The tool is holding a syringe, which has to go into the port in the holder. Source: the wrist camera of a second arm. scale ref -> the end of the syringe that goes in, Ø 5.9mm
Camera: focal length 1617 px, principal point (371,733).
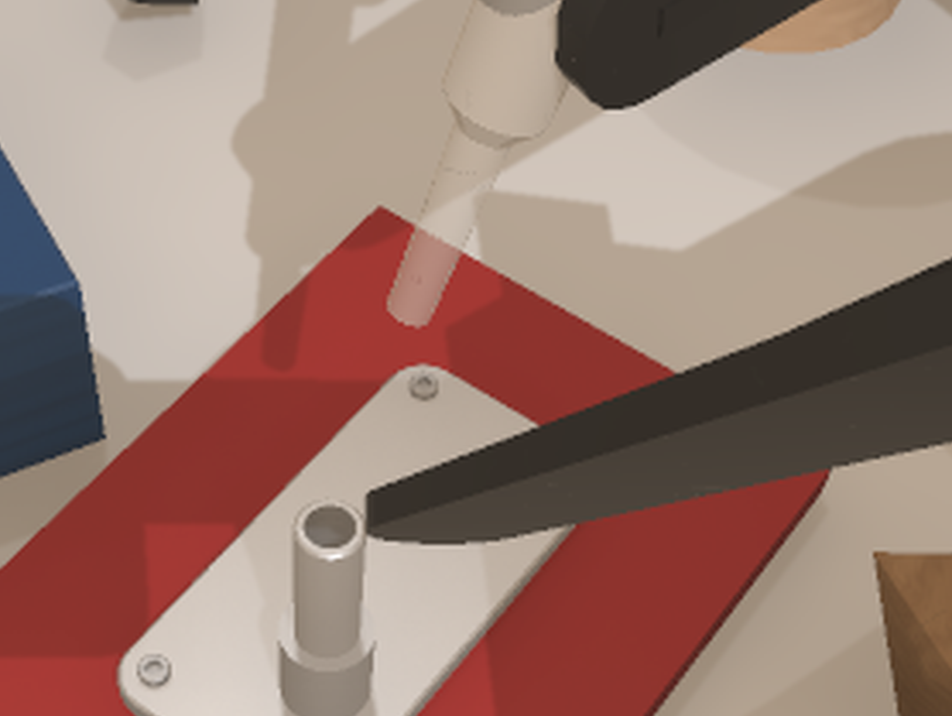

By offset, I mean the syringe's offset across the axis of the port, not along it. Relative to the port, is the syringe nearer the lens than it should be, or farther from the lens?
Farther

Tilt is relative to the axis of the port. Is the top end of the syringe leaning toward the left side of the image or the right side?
Right side

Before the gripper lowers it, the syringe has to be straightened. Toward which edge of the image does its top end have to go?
Left

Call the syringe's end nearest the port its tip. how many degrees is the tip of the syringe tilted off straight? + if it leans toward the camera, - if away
+11°

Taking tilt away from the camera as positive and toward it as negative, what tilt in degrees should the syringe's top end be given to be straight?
-11°

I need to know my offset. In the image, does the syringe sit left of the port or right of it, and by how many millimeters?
Right of it, 7 mm
